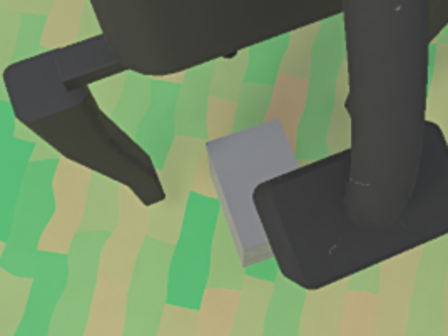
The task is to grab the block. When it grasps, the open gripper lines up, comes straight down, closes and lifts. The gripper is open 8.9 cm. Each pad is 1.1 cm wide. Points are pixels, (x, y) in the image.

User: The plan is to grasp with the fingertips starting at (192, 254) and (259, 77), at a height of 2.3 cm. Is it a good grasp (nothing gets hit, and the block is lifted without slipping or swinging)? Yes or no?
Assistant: No
